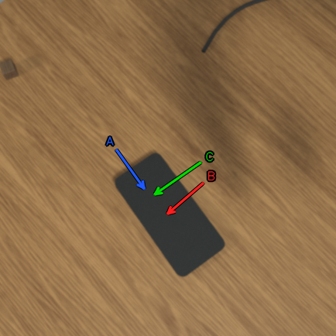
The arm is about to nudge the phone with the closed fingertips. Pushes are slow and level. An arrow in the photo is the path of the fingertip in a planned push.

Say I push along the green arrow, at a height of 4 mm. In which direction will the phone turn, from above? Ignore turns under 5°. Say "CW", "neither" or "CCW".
CCW
